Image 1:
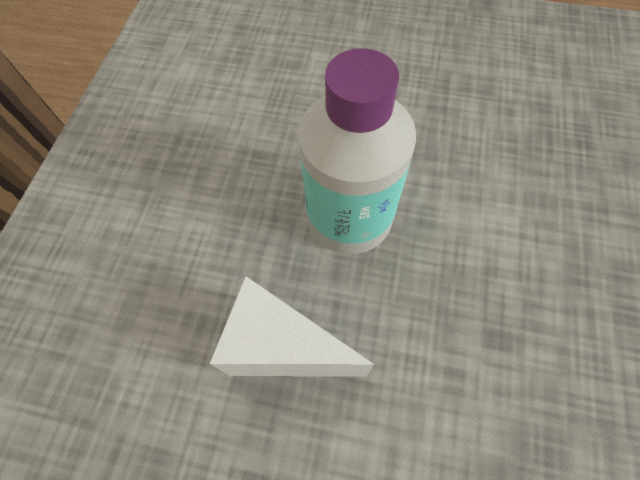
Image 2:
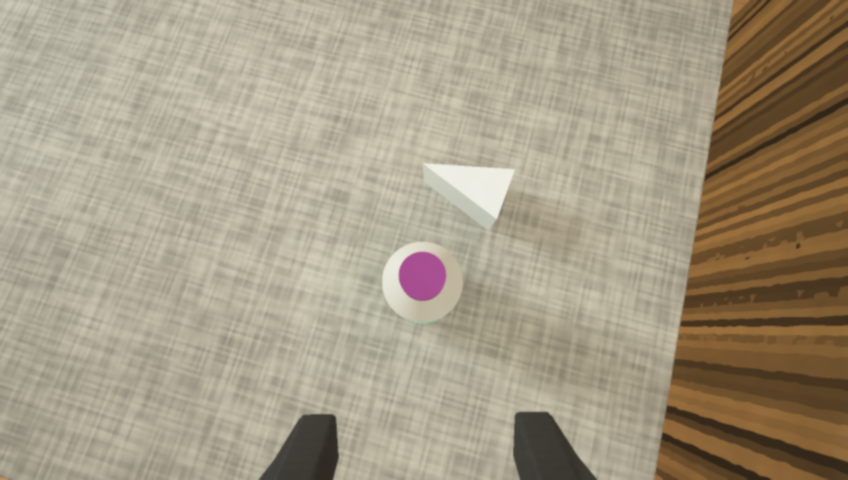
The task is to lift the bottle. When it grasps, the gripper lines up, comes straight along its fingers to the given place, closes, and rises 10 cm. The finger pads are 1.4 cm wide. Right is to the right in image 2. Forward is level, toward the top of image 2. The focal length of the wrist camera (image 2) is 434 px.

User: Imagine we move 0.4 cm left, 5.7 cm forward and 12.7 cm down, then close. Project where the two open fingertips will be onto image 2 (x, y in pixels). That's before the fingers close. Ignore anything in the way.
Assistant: [375, 288] and [462, 287]

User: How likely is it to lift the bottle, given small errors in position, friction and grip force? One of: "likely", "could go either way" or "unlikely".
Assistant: likely

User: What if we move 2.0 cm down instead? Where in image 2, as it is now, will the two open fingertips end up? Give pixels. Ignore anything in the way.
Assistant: [349, 423] and [501, 421]

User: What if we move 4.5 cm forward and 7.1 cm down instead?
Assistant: [370, 302] and [480, 301]

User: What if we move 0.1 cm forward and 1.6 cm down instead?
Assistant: [345, 422] and [502, 420]

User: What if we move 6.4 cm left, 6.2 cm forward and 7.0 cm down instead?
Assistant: [240, 268] and [349, 267]
